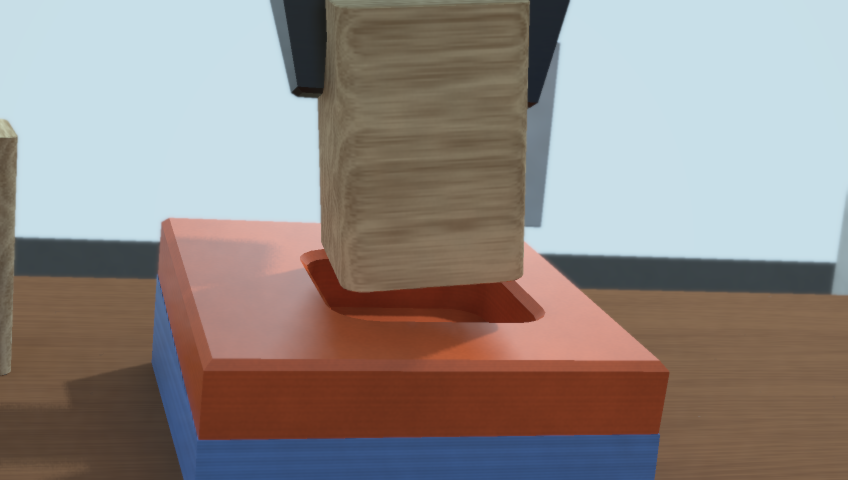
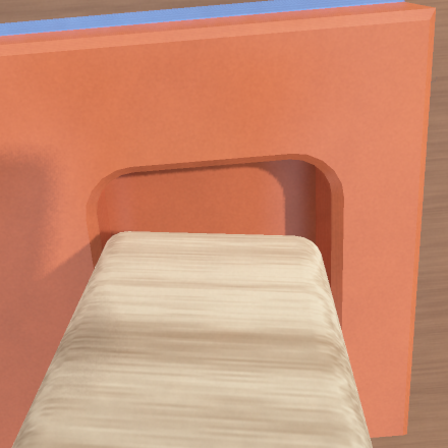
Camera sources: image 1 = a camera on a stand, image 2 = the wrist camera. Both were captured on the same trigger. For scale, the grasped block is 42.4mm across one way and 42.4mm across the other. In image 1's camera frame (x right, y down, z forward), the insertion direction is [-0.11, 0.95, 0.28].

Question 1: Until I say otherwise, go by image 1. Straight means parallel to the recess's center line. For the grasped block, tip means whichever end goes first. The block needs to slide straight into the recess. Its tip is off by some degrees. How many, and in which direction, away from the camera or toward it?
2 degrees, away from the camera.
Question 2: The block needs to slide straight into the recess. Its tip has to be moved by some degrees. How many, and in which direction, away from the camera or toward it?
2 degrees, toward the camera.
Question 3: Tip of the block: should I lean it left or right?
Left.
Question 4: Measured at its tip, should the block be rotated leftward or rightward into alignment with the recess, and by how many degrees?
Leftward, 7°
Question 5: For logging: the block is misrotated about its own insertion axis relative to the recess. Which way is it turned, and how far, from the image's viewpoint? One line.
clockwise 3 degrees
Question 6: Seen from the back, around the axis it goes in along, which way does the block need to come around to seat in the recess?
Counterclockwise
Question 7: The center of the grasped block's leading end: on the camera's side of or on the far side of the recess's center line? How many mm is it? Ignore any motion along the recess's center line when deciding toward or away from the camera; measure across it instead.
camera's side, 6.5 mm
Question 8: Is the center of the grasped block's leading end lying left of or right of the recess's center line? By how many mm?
left, 0.8 mm
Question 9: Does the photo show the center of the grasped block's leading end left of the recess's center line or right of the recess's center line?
left
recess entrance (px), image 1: (418,283)
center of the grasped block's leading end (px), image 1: (418,257)
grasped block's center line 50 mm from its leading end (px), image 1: (417,49)
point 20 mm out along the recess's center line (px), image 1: (428,205)
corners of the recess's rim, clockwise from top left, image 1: (302,250), (482,255), (547,320), (341,317)
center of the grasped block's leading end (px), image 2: (211,325)
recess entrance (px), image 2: (219,275)
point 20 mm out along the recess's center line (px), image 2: (228,337)
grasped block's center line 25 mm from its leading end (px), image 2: (203,425)
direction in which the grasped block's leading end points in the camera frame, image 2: [0.10, -0.33, 0.94]
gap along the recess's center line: 8.6 mm
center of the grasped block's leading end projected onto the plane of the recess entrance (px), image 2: (208,300)
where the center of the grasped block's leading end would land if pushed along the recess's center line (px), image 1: (414,291)
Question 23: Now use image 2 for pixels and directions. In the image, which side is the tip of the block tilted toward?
Right
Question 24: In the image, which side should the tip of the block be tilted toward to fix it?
Left
